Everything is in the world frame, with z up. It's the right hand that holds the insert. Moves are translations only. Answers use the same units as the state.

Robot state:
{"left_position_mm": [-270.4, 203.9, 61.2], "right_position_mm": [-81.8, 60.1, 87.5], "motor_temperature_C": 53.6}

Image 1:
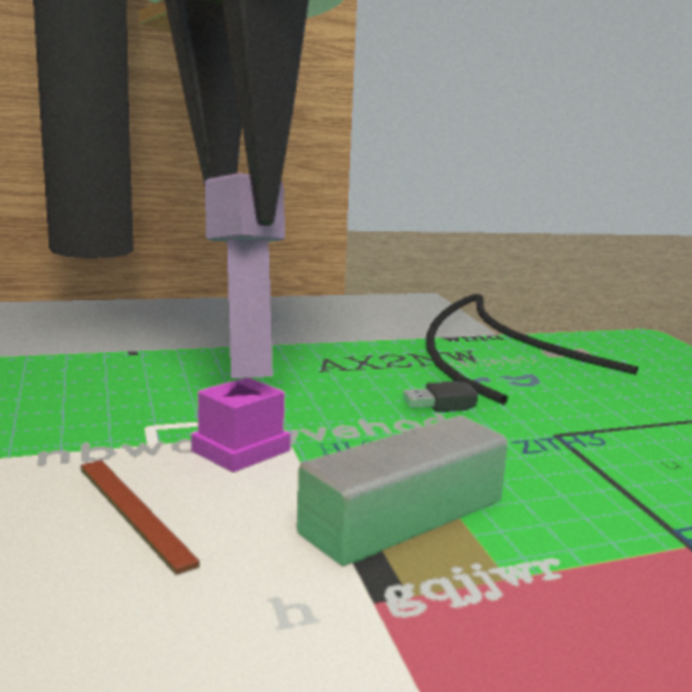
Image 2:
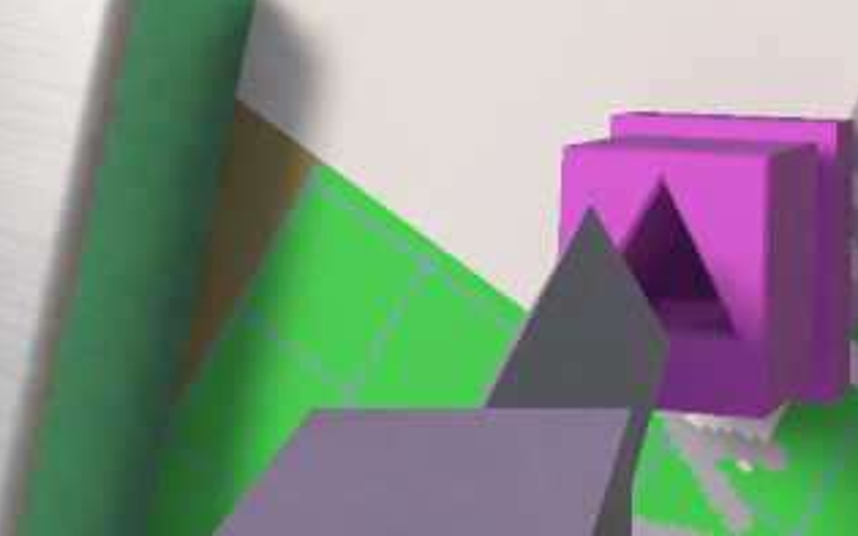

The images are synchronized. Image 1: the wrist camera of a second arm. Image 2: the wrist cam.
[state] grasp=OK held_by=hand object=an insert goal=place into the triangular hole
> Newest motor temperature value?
53.6 C
